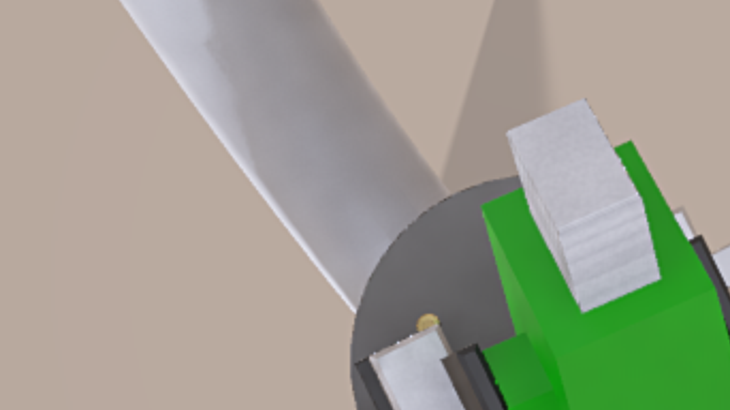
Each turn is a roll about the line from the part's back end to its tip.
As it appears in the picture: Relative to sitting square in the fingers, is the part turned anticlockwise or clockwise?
Clockwise
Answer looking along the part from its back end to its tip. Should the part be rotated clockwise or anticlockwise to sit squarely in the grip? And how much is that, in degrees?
Clockwise, 2°
